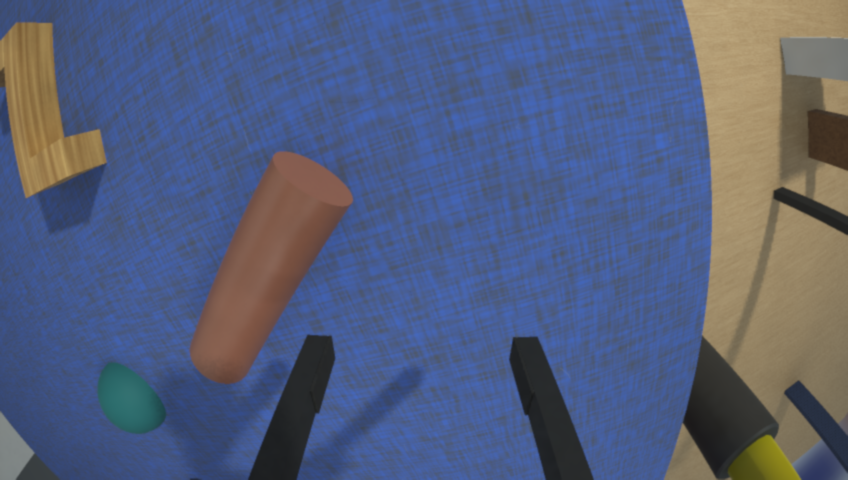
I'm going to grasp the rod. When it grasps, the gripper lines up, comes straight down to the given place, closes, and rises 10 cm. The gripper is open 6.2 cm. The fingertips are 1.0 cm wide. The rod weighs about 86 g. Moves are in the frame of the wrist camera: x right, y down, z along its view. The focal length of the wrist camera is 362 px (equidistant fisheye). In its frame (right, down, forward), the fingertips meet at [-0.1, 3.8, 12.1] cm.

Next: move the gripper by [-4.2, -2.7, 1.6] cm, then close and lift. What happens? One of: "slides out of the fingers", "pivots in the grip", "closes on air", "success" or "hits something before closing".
hits something before closing

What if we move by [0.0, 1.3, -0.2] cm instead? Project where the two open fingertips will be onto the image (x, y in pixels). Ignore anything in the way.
[334, 384] and [510, 385]

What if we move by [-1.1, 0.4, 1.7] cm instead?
[318, 342] and [474, 345]

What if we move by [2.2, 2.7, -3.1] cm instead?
[391, 465] and [595, 451]

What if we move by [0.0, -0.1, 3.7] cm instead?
[353, 320] and [492, 321]
